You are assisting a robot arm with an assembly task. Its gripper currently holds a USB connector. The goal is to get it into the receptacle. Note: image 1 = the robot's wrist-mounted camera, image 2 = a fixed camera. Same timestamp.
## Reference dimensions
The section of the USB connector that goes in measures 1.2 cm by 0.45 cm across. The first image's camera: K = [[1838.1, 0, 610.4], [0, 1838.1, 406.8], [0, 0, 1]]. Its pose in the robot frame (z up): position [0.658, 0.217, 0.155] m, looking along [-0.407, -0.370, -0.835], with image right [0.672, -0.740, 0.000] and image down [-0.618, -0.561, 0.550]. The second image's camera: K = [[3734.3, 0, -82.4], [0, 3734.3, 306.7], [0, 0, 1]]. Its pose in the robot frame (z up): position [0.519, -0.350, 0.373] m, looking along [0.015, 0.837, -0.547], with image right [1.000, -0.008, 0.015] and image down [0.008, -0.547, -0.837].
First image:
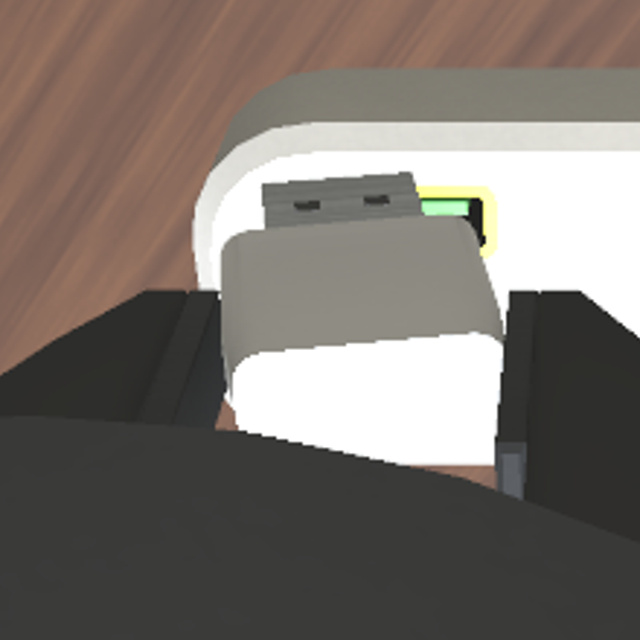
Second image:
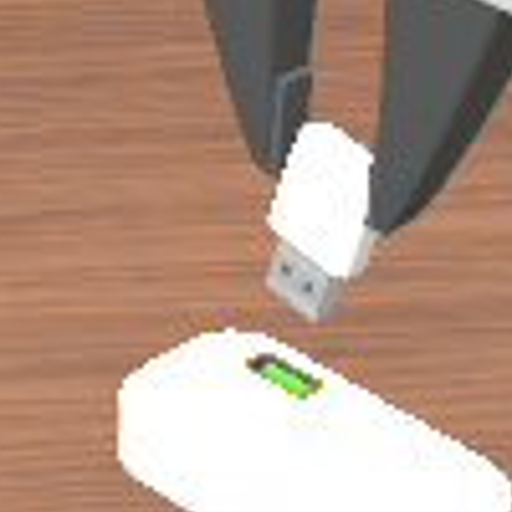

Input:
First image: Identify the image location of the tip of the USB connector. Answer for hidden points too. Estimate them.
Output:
[339, 202]
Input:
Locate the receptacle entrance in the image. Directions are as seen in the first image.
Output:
[411, 222]
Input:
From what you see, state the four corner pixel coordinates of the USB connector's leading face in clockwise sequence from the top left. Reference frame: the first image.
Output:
[260, 182], [412, 170], [416, 222], [266, 234]
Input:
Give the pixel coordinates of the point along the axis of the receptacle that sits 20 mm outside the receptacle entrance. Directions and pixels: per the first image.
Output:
[388, 343]
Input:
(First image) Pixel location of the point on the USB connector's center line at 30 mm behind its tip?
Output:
[370, 376]
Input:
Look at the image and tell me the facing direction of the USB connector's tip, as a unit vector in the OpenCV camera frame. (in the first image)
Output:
[-0.19, -0.48, 0.86]
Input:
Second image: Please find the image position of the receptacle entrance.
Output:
[284, 374]
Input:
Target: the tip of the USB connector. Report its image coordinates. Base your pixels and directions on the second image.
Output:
[296, 300]
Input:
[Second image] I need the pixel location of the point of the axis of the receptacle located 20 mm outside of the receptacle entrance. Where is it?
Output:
[292, 276]
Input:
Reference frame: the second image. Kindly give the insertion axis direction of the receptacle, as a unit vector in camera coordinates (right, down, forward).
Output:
[-0.01, 0.84, 0.55]
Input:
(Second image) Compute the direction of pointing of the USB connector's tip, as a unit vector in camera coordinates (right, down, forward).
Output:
[-0.20, 0.77, 0.61]
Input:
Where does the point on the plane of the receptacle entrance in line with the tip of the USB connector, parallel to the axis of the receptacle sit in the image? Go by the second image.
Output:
[292, 348]
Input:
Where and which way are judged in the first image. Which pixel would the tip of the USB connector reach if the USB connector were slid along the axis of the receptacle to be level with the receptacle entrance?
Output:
[354, 147]
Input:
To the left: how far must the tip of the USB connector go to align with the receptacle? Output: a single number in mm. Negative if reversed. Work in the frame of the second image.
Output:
1.1
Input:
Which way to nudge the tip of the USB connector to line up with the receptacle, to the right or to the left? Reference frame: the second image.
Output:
Left
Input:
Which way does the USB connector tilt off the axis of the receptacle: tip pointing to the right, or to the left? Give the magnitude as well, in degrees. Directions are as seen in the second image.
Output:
Left, 11 deg
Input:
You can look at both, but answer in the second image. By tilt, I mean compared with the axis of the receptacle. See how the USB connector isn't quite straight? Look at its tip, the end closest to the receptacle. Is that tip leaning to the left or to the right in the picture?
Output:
Left
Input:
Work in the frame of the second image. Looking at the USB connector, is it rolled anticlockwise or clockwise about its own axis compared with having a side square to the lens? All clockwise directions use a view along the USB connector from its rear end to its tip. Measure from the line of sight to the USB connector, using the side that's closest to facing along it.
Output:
Clockwise
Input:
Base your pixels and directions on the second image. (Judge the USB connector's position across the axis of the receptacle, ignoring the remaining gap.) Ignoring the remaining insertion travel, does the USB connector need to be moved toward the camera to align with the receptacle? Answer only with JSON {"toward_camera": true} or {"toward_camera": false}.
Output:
{"toward_camera": true}
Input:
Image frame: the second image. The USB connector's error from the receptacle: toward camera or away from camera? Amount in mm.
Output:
Away from camera, 8.3 mm.
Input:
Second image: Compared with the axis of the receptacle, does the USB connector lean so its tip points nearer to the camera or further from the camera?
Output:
Further
